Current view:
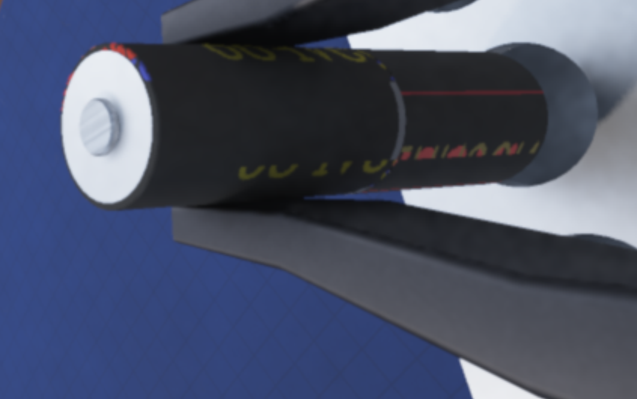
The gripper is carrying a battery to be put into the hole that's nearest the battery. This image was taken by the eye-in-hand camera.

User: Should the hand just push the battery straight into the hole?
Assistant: Yes. It's lined up and straight, so push it straight in.
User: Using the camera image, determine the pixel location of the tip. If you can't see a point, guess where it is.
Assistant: (477,118)
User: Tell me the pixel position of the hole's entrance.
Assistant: (514,114)
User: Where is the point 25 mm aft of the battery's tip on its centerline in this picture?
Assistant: (362,120)
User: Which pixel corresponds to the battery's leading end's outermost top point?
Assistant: (476,51)
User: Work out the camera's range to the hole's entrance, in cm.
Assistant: 16.2 cm
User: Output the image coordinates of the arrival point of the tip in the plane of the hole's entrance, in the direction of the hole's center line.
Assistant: (512,117)
